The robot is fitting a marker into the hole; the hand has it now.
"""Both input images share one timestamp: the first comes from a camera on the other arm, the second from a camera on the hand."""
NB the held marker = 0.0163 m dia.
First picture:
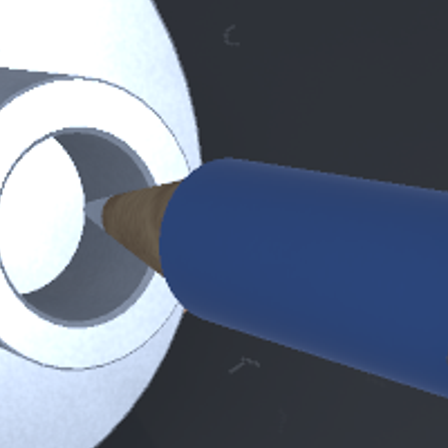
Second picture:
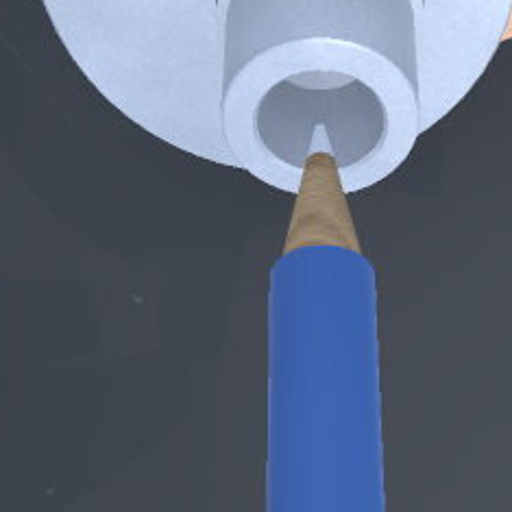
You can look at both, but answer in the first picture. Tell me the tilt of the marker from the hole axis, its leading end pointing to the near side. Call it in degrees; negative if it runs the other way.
0
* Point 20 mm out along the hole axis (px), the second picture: (320, 222)
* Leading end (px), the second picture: (319, 127)
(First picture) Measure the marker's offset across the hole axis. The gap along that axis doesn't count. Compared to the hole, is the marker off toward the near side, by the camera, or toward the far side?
Toward the near side, 1.1 mm.
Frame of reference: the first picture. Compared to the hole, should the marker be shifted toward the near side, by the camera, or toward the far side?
Toward the far side, 1.1 mm.
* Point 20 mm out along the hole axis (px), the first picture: (163, 254)
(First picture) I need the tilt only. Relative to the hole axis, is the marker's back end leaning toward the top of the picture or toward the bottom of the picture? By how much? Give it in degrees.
Up, 1°
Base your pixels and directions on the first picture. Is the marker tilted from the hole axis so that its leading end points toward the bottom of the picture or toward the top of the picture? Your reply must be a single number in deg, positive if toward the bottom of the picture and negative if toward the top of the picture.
+1
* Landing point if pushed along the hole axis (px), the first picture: (78, 206)
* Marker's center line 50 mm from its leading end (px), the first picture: (338, 269)
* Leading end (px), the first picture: (89, 209)
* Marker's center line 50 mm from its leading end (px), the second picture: (323, 390)
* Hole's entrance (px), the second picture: (320, 127)
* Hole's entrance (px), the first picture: (82, 230)
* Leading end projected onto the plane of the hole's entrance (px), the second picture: (319, 114)
